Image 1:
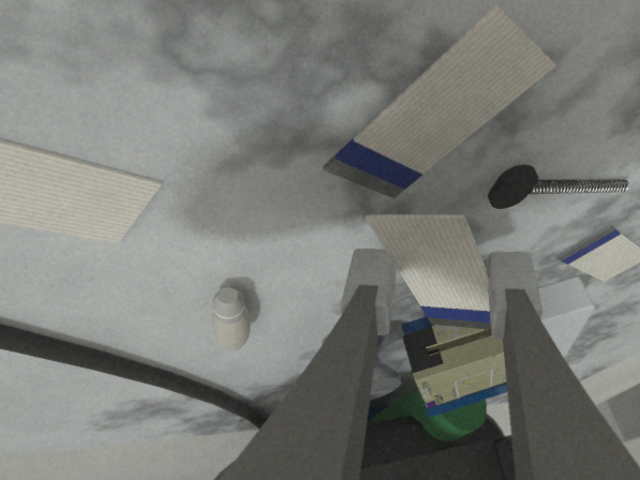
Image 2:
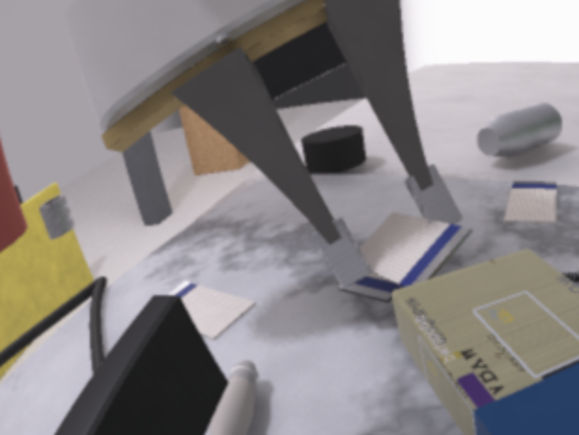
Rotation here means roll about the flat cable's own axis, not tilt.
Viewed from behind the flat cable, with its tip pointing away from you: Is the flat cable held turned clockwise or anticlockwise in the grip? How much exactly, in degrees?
13 deg clockwise
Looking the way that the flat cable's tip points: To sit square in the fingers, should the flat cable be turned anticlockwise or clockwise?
Anticlockwise
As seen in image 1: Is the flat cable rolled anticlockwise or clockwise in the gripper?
Clockwise
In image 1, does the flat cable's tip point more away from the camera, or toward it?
Away
